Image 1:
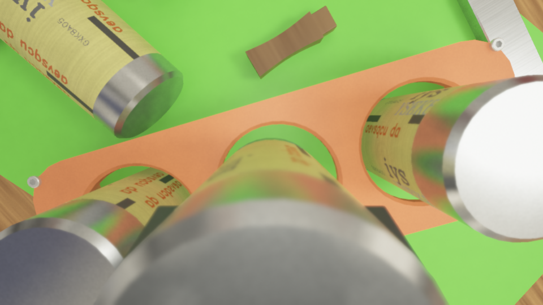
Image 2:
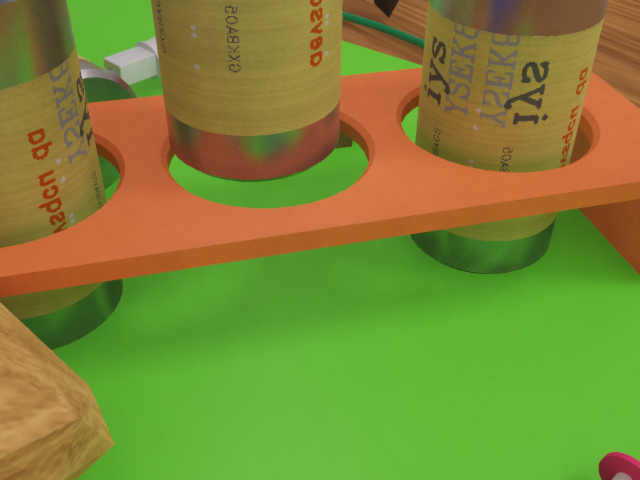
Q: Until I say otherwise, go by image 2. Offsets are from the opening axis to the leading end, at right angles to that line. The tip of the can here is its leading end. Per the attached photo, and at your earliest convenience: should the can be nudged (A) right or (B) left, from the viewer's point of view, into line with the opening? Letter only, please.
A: A

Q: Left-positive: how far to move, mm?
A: -3.4 mm

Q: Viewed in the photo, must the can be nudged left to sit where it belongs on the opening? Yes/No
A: No
